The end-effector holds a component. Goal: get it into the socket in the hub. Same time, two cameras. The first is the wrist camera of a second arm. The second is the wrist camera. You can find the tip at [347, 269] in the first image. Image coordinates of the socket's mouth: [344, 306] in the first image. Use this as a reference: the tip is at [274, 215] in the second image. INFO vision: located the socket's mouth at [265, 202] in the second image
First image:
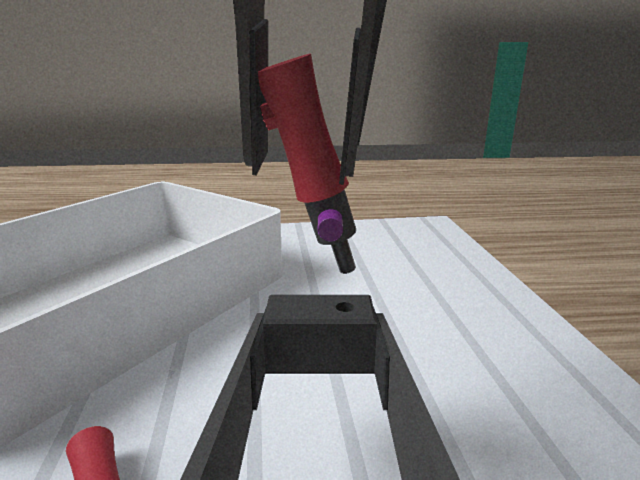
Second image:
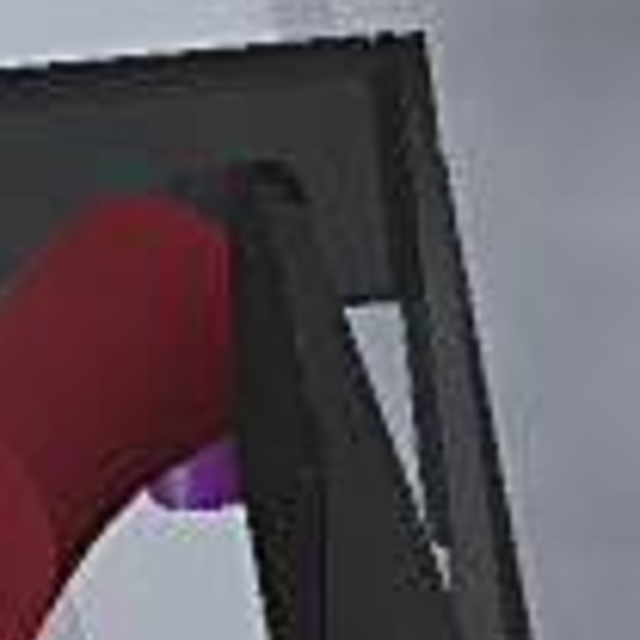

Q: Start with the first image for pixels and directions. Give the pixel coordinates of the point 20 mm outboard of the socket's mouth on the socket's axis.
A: [346, 239]
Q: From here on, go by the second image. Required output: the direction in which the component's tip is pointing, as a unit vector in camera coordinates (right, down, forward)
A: [0.39, -0.09, 0.92]
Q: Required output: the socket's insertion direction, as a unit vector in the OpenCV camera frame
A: [0.11, -0.01, 0.99]
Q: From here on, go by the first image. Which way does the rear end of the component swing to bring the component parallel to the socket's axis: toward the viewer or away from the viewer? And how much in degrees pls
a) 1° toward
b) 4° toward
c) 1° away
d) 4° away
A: d
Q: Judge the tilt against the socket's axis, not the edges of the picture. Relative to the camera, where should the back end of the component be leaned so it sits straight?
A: Away from the camera
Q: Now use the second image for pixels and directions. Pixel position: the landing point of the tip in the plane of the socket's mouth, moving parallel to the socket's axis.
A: [273, 183]
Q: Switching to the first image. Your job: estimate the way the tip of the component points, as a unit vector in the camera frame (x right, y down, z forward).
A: [0.29, 0.87, 0.40]
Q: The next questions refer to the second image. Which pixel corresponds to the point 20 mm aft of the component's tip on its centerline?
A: [165, 309]
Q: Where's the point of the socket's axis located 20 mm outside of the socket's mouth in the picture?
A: [266, 265]
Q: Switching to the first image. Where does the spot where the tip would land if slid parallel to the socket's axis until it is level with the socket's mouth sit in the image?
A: [346, 304]
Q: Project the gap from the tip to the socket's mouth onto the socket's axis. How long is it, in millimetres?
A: 11 mm
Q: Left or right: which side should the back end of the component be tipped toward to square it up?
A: Right
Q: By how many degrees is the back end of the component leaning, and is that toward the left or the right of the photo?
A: 17°, toward the left.
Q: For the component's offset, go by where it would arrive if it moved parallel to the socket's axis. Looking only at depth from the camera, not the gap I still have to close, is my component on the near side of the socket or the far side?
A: It's on the far side.
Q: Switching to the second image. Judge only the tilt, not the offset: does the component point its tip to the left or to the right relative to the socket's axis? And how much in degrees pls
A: 17° right
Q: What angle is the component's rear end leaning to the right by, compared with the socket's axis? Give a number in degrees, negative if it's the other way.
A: -17
